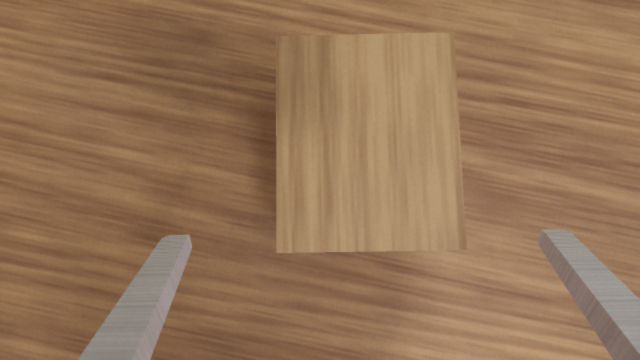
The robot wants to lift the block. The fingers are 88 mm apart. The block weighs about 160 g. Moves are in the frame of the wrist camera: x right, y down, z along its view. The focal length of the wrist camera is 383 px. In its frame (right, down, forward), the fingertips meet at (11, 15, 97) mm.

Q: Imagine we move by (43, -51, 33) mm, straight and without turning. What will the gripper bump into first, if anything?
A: The block

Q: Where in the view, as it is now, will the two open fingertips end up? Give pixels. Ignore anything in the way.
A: (350, 75) and (610, 70)
